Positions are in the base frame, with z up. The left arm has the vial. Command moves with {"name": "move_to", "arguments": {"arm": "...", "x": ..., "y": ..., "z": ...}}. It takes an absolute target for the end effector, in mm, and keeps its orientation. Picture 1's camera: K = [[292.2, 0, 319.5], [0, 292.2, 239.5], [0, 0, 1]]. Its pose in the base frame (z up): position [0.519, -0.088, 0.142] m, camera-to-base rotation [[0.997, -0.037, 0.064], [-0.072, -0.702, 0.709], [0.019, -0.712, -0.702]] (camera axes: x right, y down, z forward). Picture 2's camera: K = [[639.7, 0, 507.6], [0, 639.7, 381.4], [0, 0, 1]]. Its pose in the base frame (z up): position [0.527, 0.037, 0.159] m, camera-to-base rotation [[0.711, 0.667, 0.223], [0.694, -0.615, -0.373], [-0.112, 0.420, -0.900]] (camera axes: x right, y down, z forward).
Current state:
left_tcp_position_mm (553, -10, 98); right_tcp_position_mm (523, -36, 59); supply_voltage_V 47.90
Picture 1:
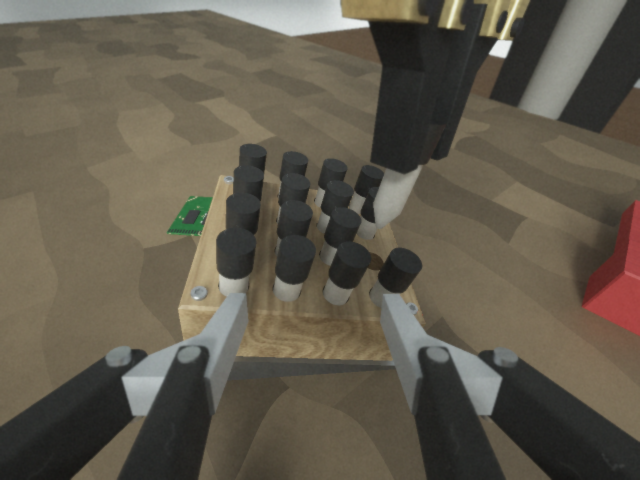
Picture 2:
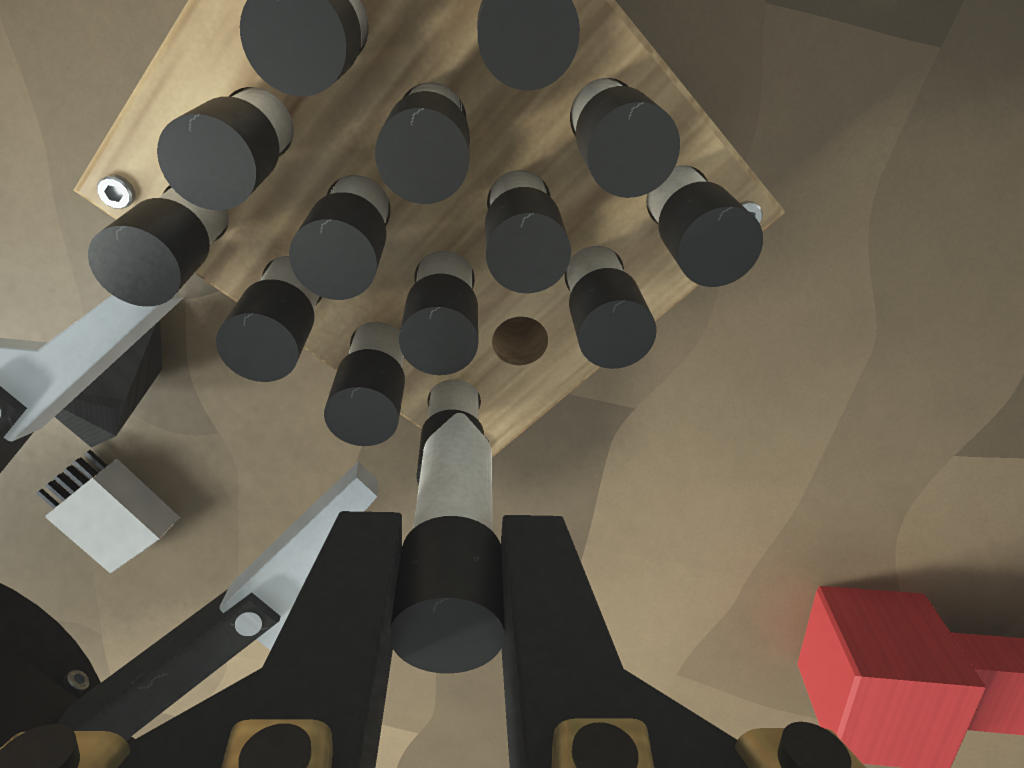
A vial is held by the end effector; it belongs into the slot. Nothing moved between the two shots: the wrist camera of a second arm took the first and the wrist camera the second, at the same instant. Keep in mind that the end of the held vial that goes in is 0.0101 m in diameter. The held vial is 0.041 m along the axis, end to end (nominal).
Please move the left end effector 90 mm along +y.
{"name": "move_to", "arguments": {"arm": "left", "x": 553, "y": 80, "z": 98}}

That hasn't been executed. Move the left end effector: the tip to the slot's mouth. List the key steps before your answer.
Now at (553, -10, 98)
Move by (3, 7, -27)
x: 553 + 3 = 556
y: -10 + 7 = -3
z: 98 - 27 = 71
Final answer: {"name": "move_to", "arguments": {"arm": "left", "x": 556, "y": -3, "z": 71}}

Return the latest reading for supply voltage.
47.90 V
